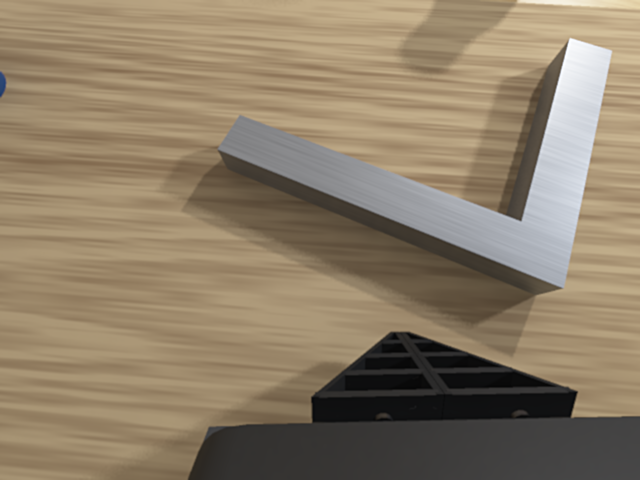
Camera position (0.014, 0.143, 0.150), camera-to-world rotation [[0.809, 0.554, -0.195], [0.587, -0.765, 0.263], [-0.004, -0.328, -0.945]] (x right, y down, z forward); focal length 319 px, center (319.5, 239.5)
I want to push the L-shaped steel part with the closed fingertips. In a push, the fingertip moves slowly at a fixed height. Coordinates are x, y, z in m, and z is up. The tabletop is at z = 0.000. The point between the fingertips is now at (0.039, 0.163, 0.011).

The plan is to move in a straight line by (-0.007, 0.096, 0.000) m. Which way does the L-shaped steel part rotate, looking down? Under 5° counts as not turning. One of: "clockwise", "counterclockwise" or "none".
counterclockwise
